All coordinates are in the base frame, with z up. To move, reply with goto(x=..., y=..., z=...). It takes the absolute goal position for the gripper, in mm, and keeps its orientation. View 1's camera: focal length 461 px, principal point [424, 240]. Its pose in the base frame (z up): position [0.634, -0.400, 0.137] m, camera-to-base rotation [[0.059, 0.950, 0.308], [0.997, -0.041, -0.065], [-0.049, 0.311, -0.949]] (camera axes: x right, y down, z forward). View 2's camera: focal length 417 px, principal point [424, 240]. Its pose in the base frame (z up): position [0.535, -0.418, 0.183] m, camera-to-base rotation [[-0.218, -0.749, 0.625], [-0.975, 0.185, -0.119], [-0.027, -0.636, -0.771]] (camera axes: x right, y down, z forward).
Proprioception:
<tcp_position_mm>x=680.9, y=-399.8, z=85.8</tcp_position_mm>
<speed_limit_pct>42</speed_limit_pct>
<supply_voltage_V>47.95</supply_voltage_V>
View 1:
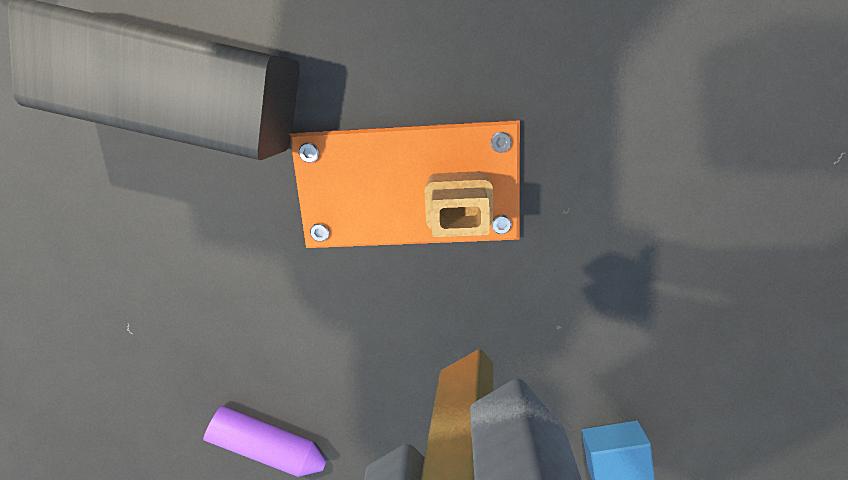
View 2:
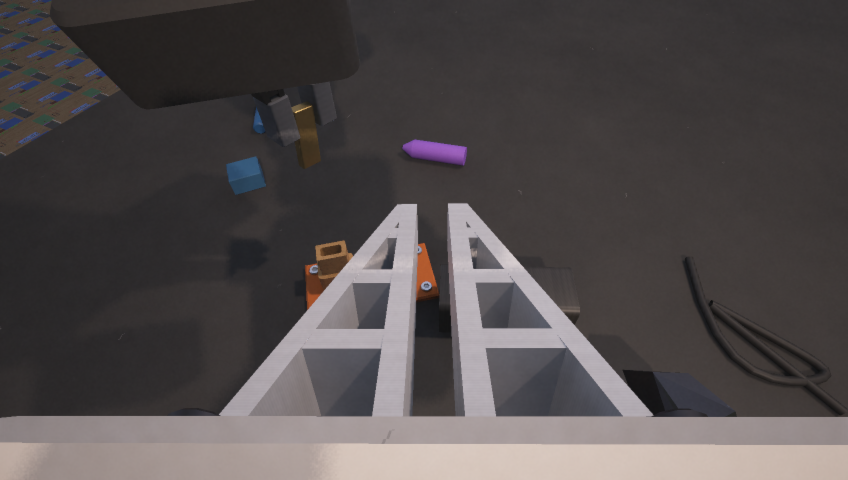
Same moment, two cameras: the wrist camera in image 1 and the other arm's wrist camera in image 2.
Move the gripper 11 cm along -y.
goto(x=680.9, y=-509.8, z=85.8)
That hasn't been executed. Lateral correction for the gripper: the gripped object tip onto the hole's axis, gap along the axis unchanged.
goto(x=665.9, y=-399.3, z=85.8)
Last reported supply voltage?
47.95 V
